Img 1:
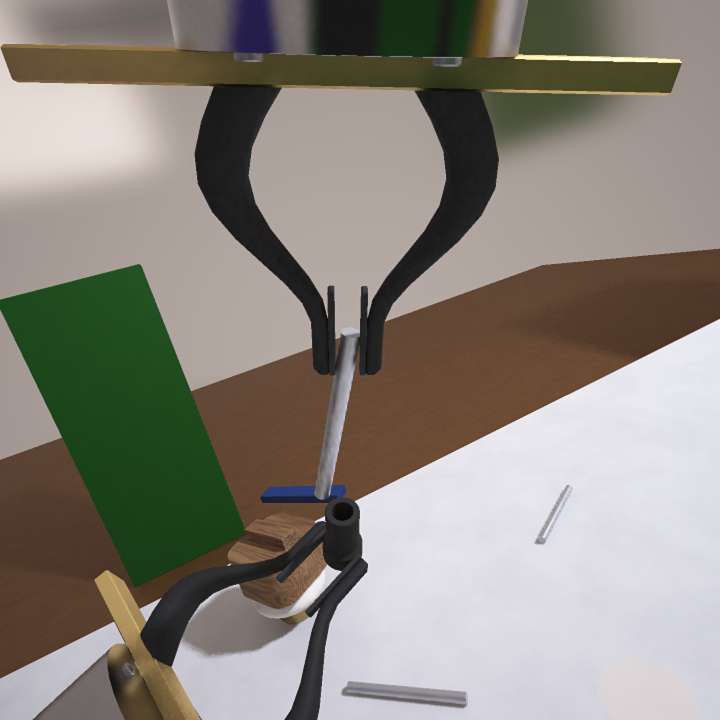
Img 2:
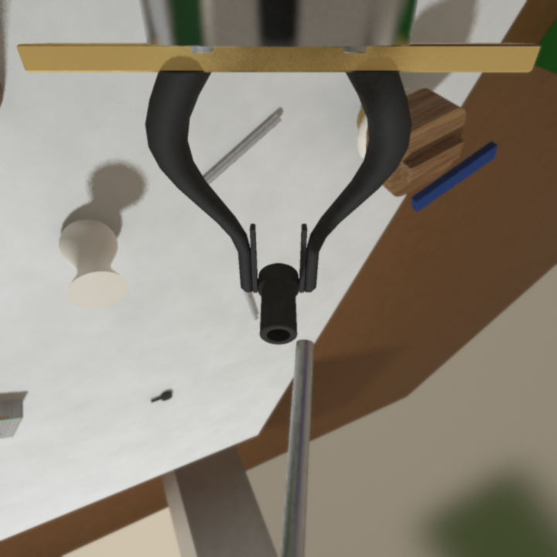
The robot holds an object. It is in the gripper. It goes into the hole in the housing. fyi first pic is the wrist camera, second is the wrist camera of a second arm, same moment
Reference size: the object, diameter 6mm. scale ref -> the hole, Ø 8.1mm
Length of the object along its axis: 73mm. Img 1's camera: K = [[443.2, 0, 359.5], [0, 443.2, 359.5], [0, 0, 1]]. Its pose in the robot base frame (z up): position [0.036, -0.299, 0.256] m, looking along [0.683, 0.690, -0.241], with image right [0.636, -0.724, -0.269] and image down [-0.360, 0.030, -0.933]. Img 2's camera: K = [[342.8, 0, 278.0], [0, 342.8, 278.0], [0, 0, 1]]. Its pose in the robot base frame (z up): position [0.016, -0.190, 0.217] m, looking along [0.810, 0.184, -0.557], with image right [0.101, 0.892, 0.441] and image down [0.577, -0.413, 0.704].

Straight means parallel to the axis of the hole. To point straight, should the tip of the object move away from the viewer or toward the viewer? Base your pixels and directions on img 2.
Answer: away
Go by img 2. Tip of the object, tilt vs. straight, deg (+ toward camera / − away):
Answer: 6°
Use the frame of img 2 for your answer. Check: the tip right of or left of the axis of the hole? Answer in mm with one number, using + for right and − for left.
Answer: 9
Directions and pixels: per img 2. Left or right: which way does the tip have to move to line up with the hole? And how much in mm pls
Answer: Left, 9 mm
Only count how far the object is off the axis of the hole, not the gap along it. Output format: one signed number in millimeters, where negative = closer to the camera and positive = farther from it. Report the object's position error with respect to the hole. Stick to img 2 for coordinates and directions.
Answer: -2
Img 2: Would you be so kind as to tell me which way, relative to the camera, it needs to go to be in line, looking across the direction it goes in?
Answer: Away from the camera
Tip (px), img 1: [322, 493]
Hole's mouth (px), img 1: [342, 511]
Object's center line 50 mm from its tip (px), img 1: [340, 392]
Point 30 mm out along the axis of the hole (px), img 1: [342, 456]
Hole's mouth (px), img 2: [278, 335]
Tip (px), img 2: [304, 343]
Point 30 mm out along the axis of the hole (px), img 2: [278, 423]
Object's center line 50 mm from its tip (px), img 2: [294, 522]
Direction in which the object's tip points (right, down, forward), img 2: [0.10, -0.82, 0.56]
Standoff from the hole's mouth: 4 mm
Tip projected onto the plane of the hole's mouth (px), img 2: [304, 332]
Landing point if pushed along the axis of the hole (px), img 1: [322, 500]
